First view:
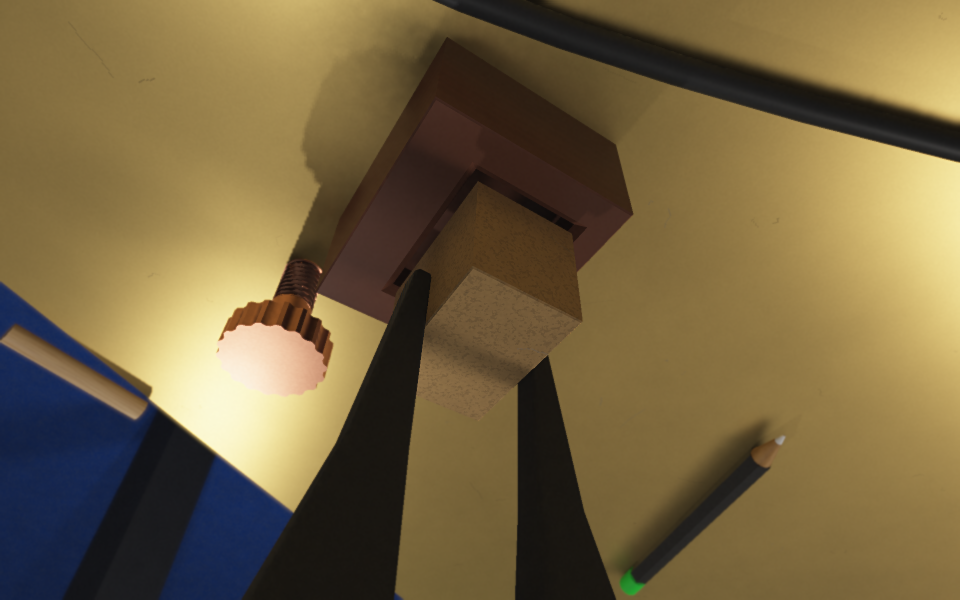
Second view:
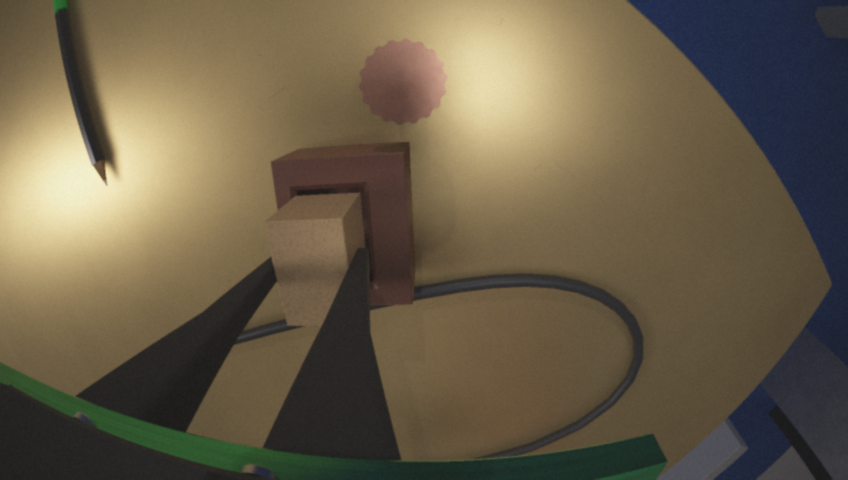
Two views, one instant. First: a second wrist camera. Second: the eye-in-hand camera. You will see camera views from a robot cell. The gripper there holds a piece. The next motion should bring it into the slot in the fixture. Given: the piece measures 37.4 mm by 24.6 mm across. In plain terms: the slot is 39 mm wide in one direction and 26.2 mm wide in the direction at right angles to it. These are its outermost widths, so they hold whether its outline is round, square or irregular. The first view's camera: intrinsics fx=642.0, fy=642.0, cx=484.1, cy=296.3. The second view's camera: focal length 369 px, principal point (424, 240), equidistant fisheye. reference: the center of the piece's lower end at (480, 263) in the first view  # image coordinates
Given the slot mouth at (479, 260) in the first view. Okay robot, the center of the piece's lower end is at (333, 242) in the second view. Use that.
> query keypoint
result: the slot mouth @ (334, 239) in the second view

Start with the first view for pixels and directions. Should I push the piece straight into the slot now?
Yes. It's lined up and straight, so push it straight in.
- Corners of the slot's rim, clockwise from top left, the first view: (475, 173), (574, 229), (482, 331), (391, 289)
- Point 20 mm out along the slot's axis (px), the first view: (476, 319)
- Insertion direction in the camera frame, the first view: [0.03, -0.67, 0.74]
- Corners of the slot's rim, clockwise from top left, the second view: (294, 191), (363, 187), (372, 283), (309, 284)
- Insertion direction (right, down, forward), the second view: [0.02, -0.38, 0.93]
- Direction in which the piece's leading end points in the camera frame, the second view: [0.02, -0.38, 0.93]
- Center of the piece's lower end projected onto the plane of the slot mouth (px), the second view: (334, 240)
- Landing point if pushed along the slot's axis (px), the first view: (480, 259)
